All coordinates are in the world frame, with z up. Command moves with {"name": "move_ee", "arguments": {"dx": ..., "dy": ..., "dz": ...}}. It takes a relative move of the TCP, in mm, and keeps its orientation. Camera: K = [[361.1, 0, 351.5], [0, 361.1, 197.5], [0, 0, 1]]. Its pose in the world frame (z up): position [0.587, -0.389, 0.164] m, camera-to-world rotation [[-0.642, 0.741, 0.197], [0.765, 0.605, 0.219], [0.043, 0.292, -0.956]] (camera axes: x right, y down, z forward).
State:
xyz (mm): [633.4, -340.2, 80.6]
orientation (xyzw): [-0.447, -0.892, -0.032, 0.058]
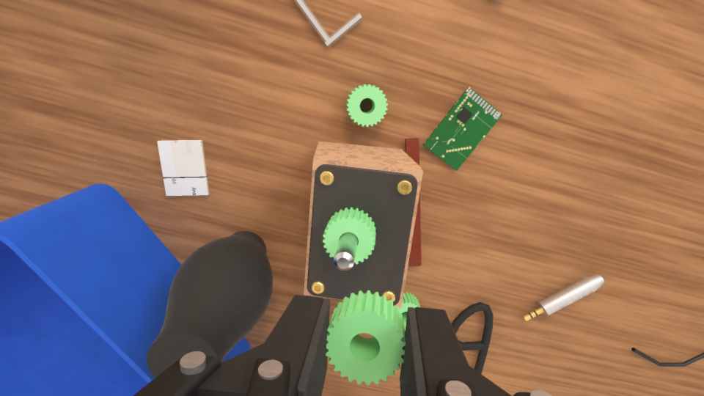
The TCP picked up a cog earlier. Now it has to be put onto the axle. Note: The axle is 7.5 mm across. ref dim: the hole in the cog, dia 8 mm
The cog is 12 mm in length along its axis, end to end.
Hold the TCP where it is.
{"name": "move_ee", "arguments": {"dx": 0.0, "dy": 0.0, "dz": 0.0}}
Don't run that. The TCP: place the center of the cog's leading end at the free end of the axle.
{"name": "move_ee", "arguments": {"dx": -1.2, "dy": -9.7, "dz": -26.0}}
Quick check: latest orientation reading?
[-0.447, -0.892, -0.032, 0.058]
